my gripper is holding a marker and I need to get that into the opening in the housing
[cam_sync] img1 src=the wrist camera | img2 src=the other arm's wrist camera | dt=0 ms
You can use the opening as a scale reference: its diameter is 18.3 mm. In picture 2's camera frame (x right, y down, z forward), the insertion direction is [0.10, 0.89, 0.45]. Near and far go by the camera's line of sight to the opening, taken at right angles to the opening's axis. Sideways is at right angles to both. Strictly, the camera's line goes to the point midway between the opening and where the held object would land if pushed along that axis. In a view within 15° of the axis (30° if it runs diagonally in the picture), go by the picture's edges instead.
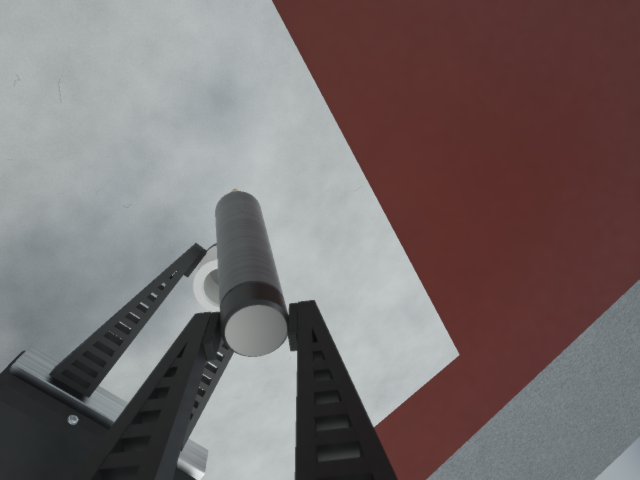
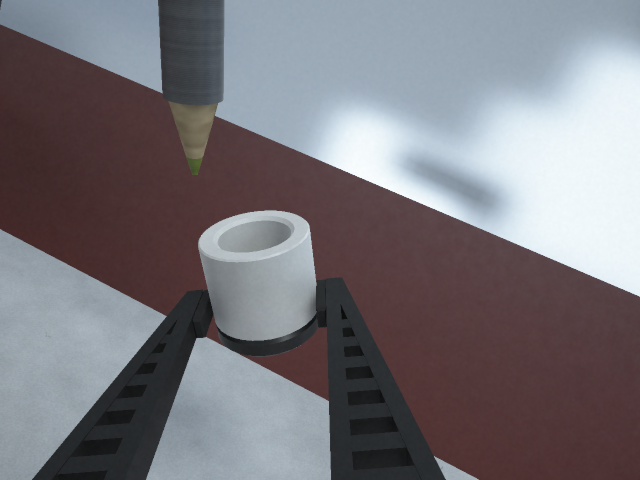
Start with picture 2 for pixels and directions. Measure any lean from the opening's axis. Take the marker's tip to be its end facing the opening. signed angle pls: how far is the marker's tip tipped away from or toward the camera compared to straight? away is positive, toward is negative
+4°

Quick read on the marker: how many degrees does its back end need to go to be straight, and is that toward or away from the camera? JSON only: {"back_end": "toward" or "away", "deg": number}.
{"back_end": "away", "deg": 4}

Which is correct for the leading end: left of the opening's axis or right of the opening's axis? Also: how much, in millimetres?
Left, 12.7 mm

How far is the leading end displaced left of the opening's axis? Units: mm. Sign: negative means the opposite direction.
+12.7

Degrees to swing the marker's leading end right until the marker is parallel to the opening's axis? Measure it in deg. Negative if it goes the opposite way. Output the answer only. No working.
+10

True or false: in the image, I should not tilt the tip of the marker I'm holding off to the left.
True

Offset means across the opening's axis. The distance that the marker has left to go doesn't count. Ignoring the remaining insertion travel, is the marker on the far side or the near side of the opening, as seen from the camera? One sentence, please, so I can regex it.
It is on the far side.
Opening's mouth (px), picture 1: (223, 287)
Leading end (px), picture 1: (235, 190)
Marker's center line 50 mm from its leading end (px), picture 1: (242, 242)
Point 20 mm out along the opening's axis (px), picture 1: (218, 305)
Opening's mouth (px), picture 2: (253, 232)
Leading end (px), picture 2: (194, 174)
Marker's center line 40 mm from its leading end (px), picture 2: (192, 39)
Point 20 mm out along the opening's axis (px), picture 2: (240, 155)
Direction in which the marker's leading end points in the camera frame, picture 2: [-0.10, 0.87, 0.48]
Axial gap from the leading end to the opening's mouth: 3.4 mm
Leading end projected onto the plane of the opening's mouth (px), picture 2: (197, 184)
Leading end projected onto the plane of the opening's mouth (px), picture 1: (235, 188)

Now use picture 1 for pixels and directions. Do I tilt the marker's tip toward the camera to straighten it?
No.
